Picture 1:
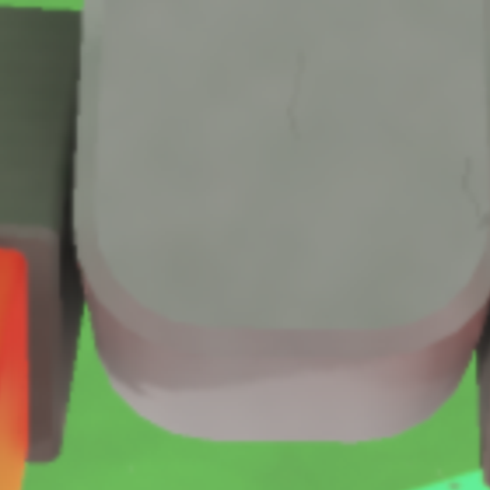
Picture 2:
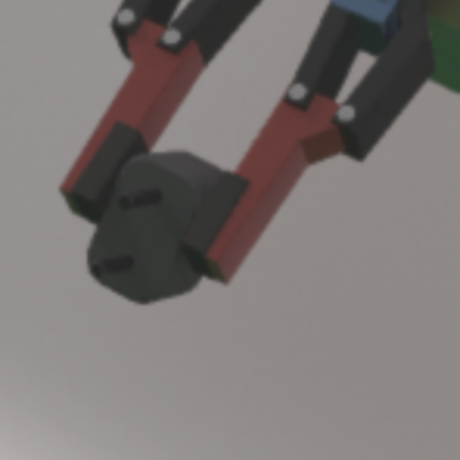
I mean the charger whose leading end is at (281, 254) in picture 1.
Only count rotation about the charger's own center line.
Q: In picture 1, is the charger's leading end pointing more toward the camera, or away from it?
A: away

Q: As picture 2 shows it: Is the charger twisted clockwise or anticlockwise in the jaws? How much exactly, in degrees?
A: 3° clockwise

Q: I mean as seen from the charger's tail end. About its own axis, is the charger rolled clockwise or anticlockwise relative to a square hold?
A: anticlockwise

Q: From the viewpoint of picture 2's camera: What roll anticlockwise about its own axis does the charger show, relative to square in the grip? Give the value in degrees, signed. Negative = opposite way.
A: -3
